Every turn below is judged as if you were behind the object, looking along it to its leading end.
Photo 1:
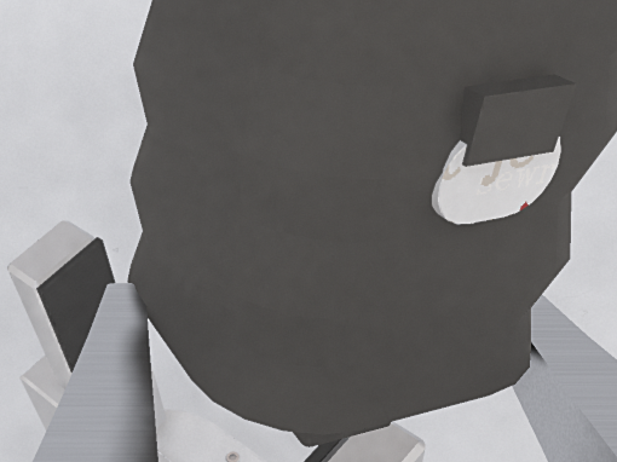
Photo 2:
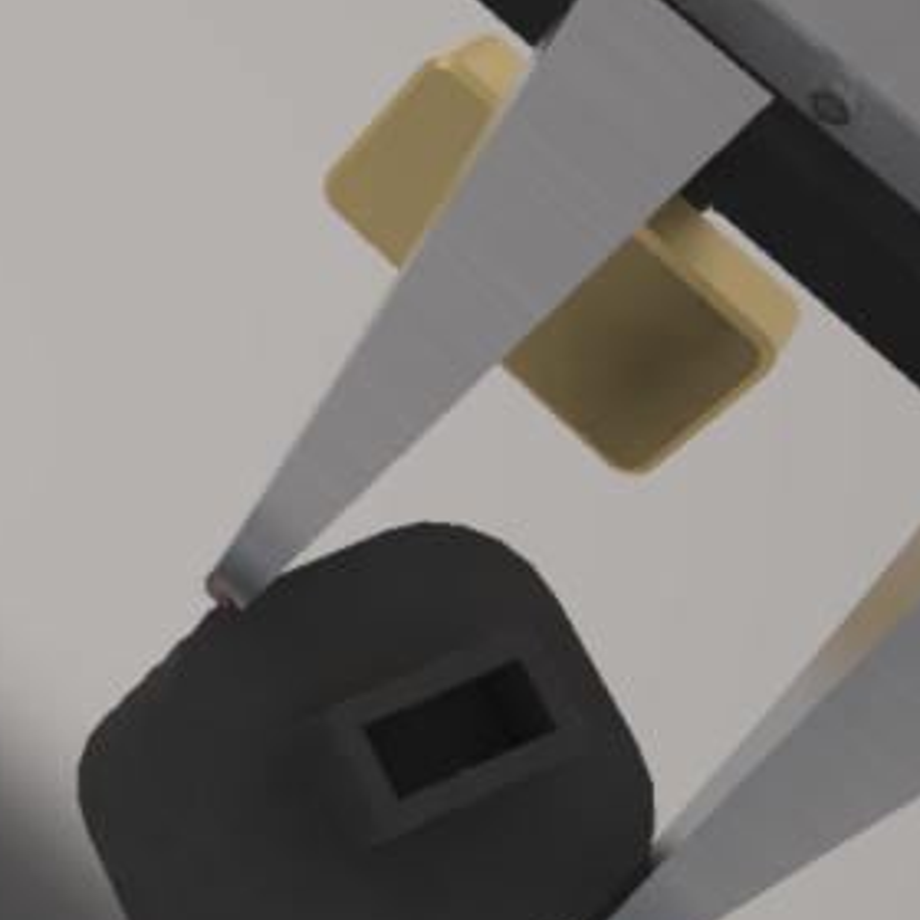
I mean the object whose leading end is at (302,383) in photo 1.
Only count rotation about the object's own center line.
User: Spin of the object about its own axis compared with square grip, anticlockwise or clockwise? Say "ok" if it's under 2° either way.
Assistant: Anticlockwise
